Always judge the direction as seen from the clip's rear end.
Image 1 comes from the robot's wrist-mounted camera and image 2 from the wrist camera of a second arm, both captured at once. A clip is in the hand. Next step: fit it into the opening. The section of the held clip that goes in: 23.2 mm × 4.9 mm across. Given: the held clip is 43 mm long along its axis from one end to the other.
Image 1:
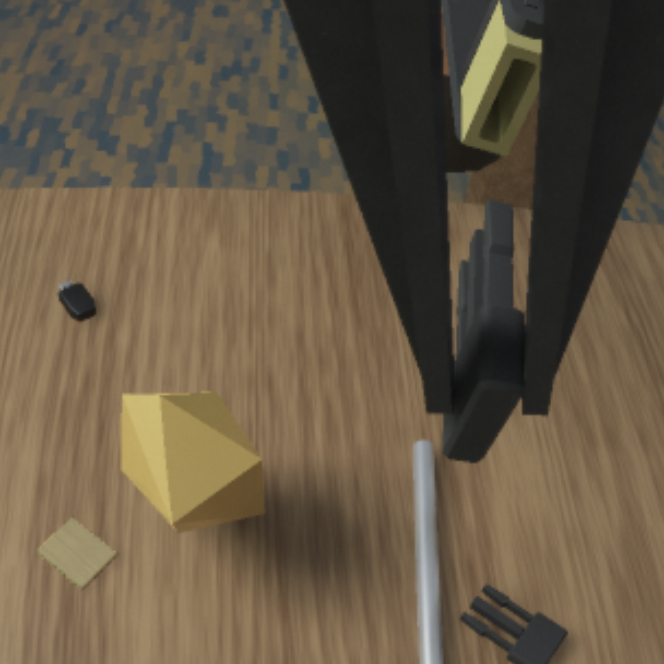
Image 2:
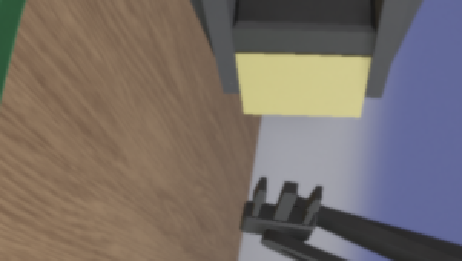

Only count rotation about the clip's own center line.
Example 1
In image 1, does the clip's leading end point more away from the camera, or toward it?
Away
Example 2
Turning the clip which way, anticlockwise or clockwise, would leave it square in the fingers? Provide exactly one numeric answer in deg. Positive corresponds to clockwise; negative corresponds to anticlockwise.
-16.0
